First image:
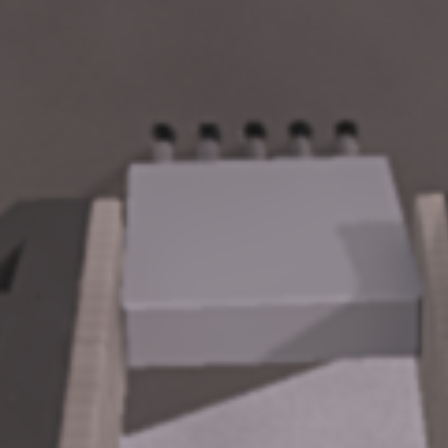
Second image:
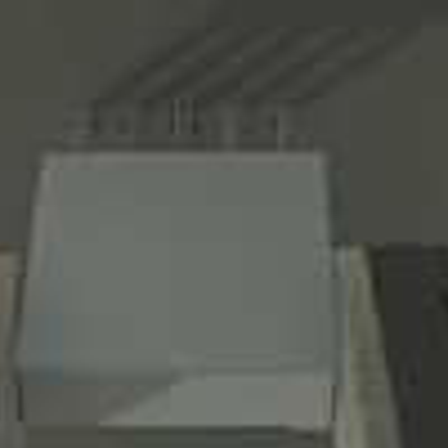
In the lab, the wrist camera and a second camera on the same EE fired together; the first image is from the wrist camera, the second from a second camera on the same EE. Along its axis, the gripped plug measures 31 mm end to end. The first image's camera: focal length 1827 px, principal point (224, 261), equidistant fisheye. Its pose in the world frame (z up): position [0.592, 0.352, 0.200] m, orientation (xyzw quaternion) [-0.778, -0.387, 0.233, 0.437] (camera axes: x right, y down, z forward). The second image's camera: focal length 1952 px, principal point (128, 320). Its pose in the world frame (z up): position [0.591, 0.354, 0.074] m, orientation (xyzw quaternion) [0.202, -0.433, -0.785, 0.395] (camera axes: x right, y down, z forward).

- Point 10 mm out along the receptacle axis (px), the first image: (255, 196)
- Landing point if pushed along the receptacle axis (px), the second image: (185, 113)
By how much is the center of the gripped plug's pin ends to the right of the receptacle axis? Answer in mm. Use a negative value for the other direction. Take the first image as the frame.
0.0
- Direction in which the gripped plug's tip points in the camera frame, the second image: [0.04, -0.62, 0.79]
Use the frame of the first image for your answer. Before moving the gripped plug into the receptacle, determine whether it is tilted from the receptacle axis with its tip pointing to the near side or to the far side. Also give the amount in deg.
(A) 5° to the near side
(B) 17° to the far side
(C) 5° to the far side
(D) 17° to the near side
C
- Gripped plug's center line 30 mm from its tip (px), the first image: (272, 328)
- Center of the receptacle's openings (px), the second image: (186, 124)
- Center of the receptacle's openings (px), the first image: (253, 134)
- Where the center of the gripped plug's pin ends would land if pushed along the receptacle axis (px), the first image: (254, 144)
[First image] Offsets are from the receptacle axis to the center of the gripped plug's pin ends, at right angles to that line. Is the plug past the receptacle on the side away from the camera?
Yes
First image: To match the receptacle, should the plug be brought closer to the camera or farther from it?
Closer
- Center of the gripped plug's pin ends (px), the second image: (185, 116)
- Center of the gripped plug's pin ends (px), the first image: (254, 146)
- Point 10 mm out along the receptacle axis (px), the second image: (187, 194)
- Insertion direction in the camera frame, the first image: [0.00, -0.51, 0.86]
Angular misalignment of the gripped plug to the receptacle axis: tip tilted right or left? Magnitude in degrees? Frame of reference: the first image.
Left, 2°
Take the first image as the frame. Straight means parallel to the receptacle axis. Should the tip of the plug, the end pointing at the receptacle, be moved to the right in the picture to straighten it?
Yes
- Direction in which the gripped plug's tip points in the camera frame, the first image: [-0.02, -0.43, 0.90]
